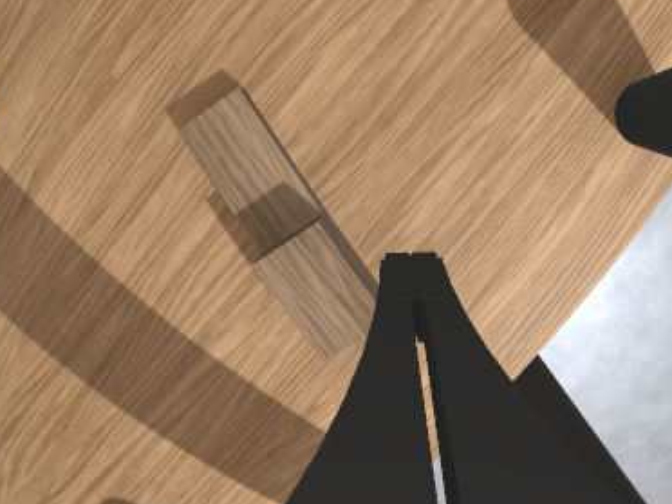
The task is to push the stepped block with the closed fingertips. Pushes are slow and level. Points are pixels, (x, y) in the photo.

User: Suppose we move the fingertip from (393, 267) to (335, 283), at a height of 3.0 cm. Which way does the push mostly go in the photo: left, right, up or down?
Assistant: left

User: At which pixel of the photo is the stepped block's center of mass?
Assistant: (299, 244)

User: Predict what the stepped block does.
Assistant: It slides, and turns clockwise by about 15° (seen from above).
